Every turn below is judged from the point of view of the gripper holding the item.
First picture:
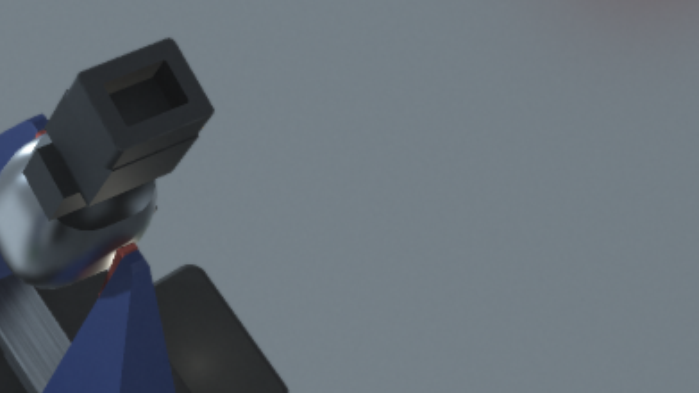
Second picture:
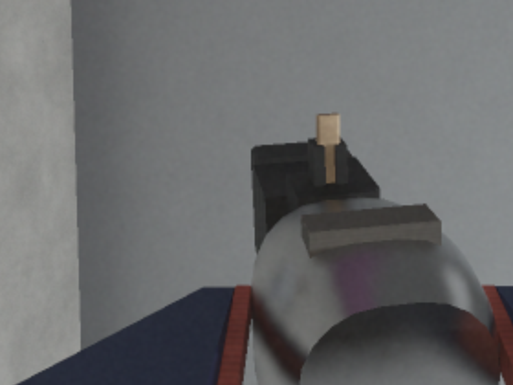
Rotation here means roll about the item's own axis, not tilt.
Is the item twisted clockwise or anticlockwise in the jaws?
anticlockwise

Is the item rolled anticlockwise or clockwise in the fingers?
anticlockwise

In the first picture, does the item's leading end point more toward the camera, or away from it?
toward
